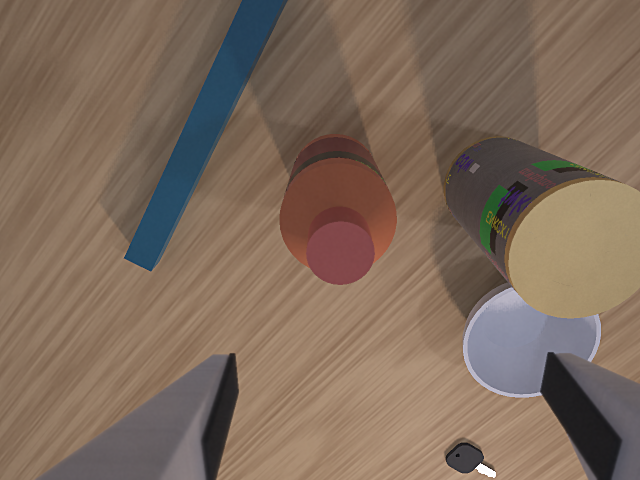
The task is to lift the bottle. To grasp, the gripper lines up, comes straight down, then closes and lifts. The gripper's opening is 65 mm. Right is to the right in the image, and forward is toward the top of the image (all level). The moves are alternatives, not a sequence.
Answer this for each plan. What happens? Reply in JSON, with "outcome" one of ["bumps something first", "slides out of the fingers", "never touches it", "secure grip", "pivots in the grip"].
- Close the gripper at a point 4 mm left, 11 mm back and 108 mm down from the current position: {"outcome": "secure grip"}
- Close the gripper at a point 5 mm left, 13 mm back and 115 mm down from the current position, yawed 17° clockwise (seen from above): {"outcome": "secure grip"}
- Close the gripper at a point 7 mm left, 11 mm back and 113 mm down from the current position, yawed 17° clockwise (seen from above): {"outcome": "secure grip"}
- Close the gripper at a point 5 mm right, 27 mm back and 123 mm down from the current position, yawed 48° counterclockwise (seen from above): {"outcome": "slides out of the fingers"}
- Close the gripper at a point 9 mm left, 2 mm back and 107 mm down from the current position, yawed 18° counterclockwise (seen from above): {"outcome": "secure grip"}
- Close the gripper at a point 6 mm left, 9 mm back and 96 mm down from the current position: {"outcome": "secure grip"}
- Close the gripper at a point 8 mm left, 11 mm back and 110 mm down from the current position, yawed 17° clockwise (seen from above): {"outcome": "secure grip"}
